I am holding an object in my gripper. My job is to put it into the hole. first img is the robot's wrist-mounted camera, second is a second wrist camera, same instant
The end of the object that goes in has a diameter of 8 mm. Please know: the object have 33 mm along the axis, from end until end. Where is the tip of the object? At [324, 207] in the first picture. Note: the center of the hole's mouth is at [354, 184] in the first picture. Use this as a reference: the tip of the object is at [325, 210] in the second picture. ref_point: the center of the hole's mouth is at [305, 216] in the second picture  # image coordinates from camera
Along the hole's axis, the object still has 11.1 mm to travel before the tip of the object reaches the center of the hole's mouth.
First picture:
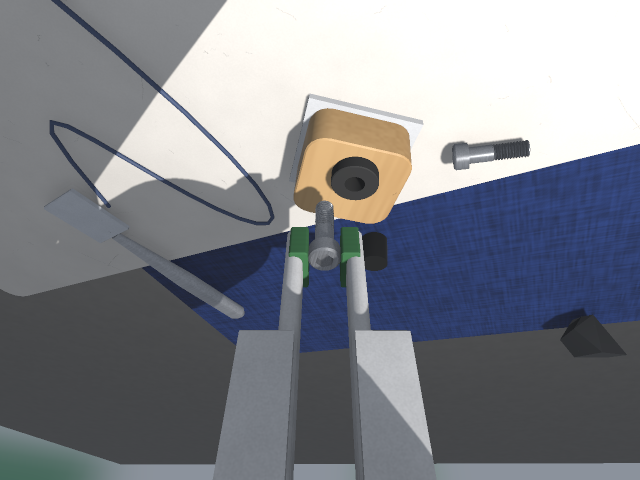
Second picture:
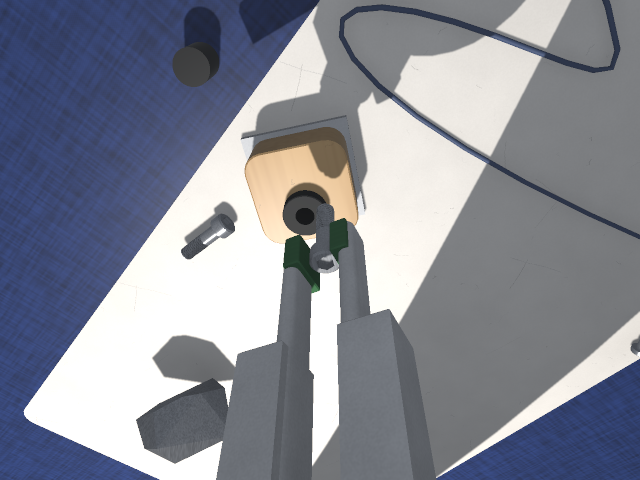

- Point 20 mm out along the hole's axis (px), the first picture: [353, 218]
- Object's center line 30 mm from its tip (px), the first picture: [324, 254]
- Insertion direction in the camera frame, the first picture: [0.07, -0.79, 0.61]
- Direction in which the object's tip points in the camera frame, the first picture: [0.01, -0.67, 0.75]
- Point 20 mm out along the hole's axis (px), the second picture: [302, 237]
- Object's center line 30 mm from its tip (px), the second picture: [325, 257]
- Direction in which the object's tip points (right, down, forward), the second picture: [0.01, -0.67, 0.75]
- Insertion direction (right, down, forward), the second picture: [0.03, -0.51, 0.86]
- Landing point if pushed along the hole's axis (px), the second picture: [325, 199]
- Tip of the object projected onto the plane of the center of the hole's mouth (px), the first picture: [326, 189]
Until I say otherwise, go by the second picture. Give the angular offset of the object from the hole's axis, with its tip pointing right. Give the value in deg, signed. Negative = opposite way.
-2
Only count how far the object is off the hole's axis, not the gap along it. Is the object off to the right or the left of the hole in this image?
The right
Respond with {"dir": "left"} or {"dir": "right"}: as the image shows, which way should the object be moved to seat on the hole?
{"dir": "left"}
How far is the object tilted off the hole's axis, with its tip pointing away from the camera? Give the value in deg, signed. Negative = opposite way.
-11
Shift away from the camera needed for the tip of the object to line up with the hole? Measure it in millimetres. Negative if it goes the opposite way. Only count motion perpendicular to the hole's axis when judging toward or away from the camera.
9.7
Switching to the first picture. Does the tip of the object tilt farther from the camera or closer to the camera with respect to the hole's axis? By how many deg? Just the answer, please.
Farther, 11°
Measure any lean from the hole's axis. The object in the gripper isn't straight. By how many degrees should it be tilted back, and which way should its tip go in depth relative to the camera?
11°, tip toward the camera
